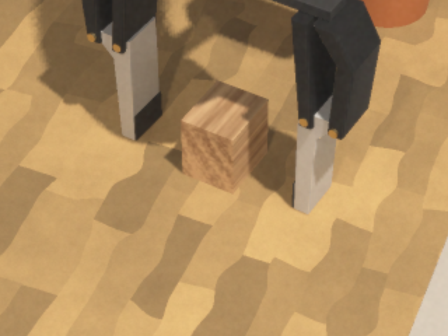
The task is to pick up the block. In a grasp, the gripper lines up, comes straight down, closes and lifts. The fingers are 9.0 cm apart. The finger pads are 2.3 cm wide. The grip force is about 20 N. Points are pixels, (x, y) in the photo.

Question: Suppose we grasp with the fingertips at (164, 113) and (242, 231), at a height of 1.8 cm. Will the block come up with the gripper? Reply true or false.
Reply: false
